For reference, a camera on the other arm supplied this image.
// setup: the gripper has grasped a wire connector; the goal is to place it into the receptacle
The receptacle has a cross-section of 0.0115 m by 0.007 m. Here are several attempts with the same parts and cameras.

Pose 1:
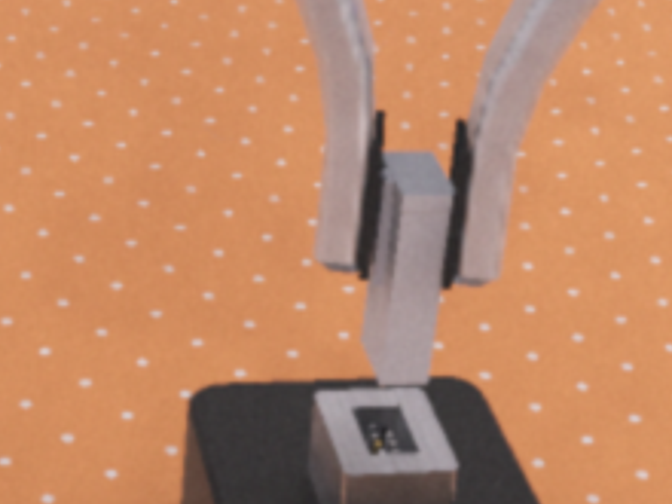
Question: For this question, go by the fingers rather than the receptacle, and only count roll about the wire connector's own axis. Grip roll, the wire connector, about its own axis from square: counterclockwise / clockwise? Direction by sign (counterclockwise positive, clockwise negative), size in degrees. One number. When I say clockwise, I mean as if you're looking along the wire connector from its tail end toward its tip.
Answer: 15.5

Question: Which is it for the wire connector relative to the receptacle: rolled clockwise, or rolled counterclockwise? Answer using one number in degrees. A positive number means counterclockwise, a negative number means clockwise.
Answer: 0.0

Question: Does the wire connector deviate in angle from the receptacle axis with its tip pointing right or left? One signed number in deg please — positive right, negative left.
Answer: 0.0

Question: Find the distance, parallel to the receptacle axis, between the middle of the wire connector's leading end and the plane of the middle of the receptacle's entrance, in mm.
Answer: 10.5 mm

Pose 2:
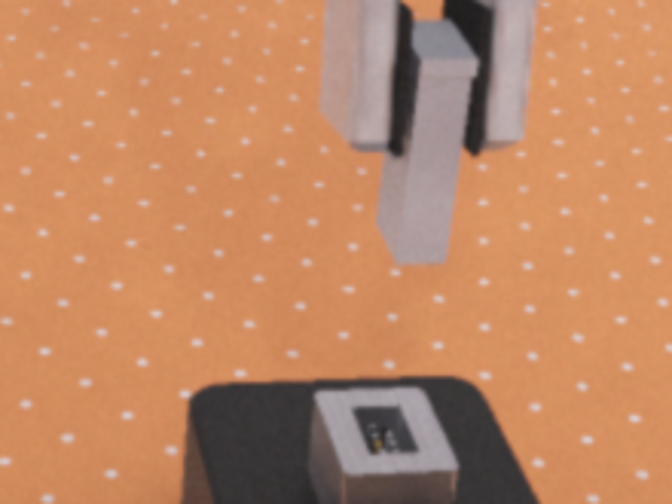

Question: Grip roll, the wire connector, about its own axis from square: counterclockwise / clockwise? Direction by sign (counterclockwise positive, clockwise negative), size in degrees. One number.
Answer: 0.0

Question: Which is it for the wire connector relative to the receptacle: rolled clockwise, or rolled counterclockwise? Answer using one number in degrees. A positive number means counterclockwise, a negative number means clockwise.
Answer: 0.0

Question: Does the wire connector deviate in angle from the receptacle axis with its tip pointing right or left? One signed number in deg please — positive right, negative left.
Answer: 0.0

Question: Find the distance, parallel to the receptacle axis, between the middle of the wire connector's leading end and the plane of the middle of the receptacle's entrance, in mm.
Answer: 28.4 mm

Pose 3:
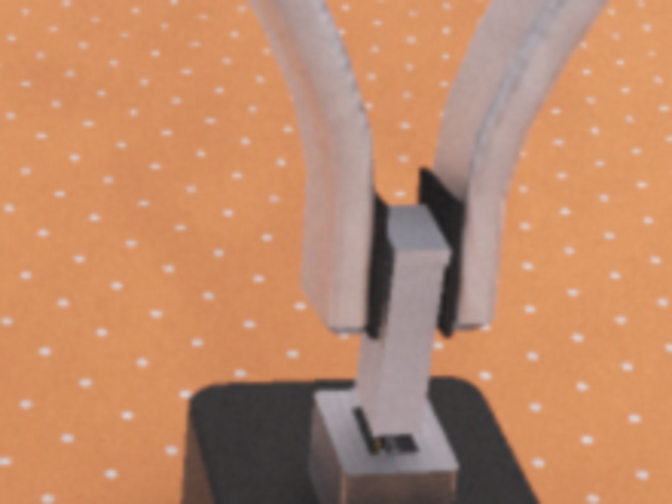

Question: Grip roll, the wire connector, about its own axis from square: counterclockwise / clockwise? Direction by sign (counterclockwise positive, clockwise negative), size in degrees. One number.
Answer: 0.0

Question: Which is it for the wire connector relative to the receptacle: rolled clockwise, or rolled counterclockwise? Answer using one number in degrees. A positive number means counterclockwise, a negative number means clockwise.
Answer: 0.0

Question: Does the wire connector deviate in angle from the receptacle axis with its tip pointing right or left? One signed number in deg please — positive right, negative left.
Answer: 0.0

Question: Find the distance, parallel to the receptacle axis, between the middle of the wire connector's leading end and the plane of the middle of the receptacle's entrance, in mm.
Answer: 2.7 mm

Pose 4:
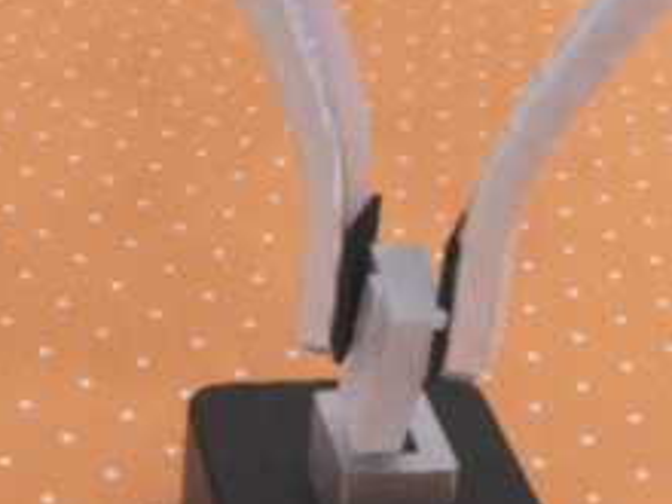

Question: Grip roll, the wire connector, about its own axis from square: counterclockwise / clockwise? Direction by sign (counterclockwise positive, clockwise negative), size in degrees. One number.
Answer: 25.0

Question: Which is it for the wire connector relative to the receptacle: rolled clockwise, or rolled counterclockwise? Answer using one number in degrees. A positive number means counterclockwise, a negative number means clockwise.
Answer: 1.1

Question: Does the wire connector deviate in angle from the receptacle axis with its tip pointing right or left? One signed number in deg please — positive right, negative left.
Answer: -5.8

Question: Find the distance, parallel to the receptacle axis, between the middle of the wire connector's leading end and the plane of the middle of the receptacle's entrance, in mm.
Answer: 1.8 mm

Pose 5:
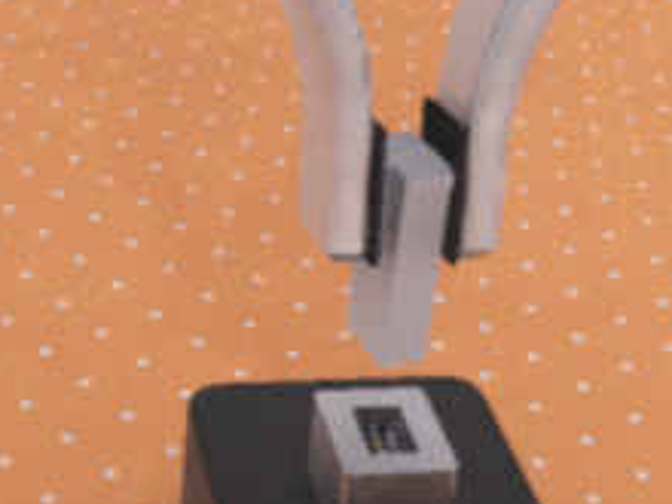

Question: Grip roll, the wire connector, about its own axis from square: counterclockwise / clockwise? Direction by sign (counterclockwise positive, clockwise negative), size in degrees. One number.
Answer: 12.7

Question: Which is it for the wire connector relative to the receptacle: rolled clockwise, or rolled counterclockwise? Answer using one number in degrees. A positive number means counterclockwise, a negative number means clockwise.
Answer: 12.7

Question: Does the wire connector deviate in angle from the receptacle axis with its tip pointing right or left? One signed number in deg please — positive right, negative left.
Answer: -0.6

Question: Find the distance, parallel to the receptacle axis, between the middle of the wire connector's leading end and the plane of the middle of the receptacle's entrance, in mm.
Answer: 11.5 mm

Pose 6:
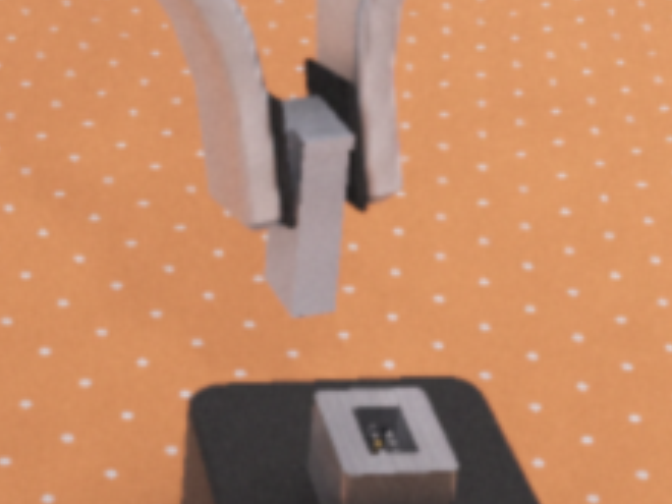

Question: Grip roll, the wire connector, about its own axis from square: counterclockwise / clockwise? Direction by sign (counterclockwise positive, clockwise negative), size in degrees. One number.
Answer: -0.3

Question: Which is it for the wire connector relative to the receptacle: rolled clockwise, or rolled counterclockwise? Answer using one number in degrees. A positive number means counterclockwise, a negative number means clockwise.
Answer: 10.1

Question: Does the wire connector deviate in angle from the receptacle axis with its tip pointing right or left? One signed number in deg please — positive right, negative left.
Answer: 1.2

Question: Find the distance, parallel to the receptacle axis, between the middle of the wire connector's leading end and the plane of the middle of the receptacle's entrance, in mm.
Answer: 8.4 mm

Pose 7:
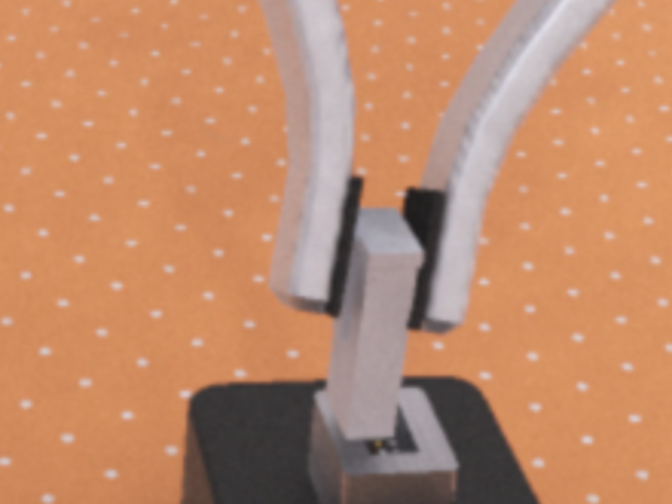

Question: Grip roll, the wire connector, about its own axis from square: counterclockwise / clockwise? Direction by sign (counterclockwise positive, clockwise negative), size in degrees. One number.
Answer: 8.6

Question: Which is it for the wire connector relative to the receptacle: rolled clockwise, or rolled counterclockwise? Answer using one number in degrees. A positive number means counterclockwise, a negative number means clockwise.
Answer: 2.1

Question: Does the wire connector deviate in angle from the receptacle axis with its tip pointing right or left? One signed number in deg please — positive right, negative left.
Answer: -0.5

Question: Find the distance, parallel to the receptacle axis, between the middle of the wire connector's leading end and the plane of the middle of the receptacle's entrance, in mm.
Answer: 2.5 mm

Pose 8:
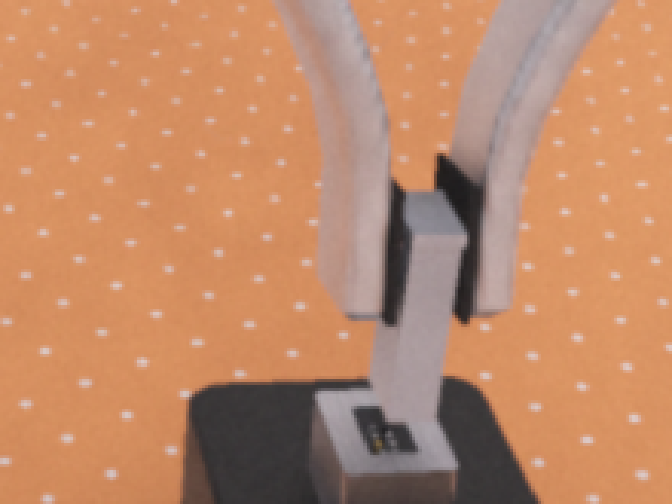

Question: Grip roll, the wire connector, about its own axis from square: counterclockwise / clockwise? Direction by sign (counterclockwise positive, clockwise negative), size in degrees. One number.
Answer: 0.0

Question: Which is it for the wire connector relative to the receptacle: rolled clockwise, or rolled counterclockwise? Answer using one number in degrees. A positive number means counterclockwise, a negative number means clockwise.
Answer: 0.0

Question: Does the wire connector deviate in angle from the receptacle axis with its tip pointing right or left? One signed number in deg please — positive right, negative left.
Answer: -0.6

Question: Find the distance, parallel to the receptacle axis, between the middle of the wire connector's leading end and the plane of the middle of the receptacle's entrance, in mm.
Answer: 5.0 mm
